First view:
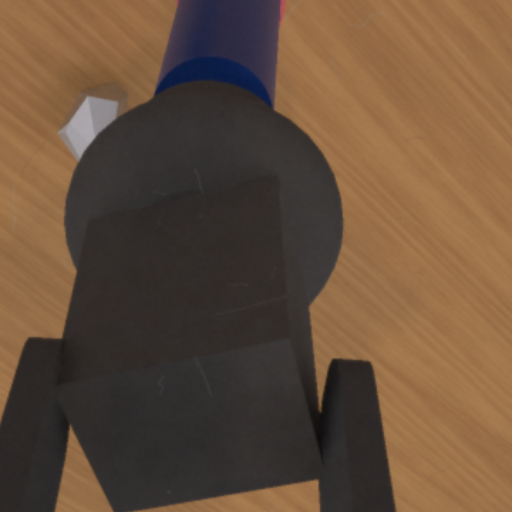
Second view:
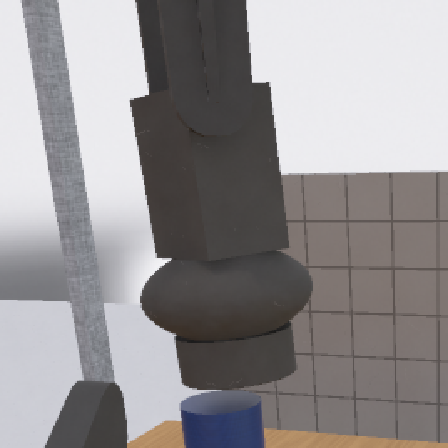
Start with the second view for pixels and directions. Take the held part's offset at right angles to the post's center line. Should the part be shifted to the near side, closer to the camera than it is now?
Yes
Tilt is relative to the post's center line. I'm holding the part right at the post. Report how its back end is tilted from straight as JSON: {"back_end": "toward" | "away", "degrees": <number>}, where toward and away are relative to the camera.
{"back_end": "away", "degrees": 3}
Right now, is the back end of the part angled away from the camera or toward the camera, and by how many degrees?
Away from the camera, 3 degrees
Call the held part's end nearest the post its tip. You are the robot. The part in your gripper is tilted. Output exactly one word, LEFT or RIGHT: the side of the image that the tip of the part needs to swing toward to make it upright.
LEFT
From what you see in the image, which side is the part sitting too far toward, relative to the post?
The right
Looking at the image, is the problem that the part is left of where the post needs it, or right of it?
It's right of it.
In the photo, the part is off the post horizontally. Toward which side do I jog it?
The left side
